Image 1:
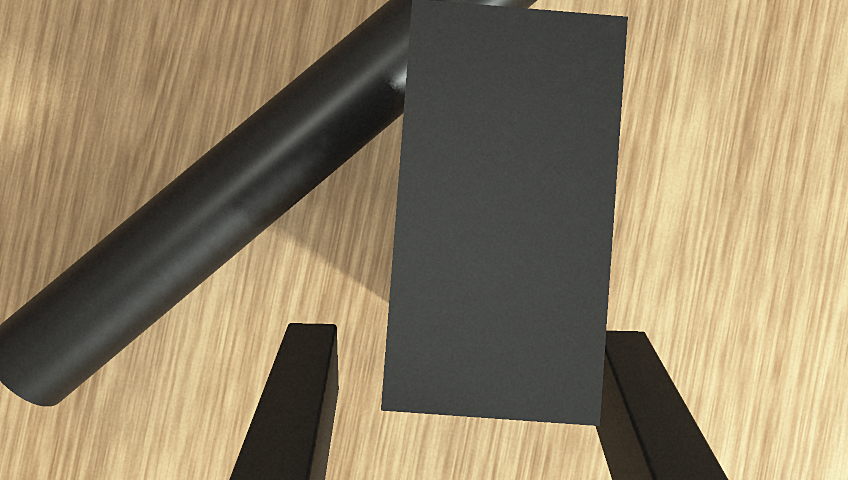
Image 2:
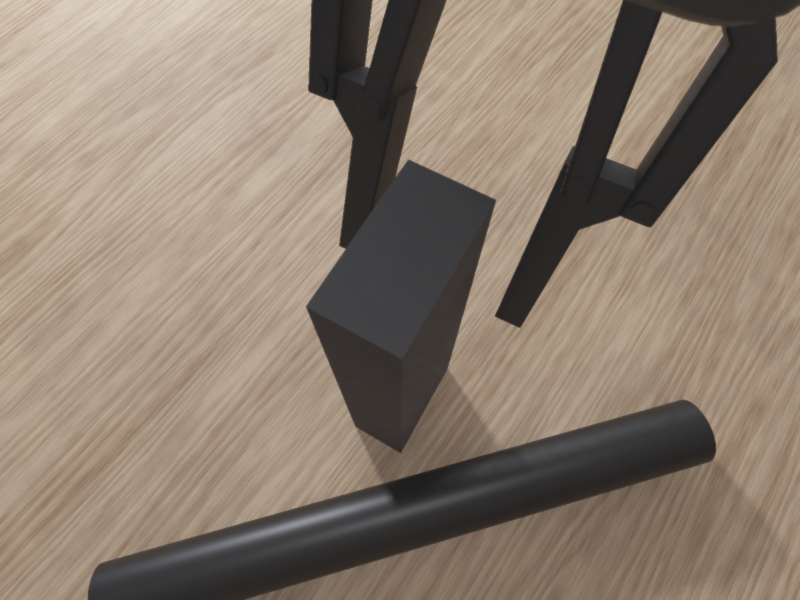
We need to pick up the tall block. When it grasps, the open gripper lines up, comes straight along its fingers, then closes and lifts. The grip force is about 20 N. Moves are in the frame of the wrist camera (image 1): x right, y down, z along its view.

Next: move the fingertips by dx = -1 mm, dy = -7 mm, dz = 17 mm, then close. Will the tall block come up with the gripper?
Yes.

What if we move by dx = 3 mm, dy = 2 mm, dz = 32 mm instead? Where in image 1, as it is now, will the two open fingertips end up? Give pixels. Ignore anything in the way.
(367, 344) and (567, 349)

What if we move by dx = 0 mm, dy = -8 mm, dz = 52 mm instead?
(364, 288) and (540, 293)
